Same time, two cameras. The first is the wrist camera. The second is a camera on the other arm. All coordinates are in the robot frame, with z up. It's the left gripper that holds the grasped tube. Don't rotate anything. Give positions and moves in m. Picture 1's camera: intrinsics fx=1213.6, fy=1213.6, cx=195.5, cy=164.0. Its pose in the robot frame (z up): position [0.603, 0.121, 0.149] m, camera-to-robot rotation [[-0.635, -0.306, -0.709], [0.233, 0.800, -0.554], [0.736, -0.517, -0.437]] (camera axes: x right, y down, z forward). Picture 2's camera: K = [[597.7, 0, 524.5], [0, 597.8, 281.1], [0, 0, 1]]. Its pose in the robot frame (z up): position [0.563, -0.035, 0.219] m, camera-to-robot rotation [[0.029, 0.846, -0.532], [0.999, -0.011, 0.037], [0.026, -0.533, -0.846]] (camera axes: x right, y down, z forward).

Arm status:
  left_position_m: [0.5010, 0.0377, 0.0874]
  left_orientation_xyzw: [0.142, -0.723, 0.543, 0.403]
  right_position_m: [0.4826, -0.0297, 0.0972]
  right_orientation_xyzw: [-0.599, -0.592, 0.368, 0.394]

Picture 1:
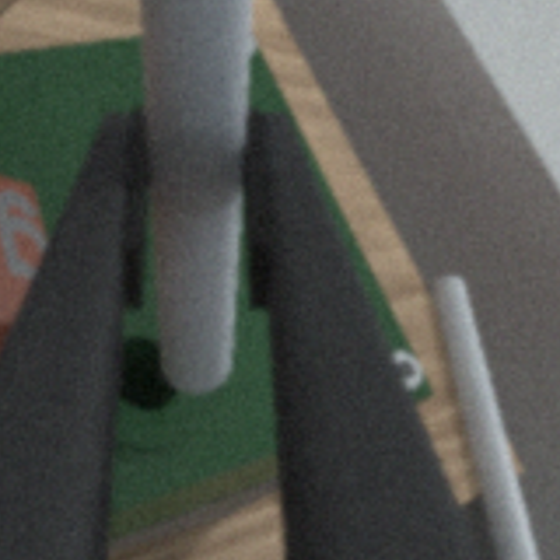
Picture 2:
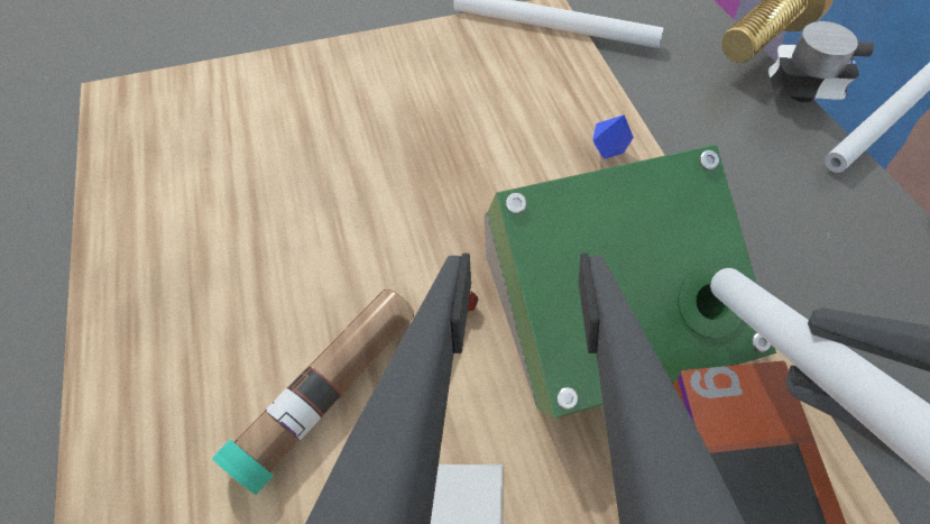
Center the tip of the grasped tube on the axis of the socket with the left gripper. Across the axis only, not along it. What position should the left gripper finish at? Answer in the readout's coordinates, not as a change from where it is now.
[0.5059, 0.0365, 0.0852]
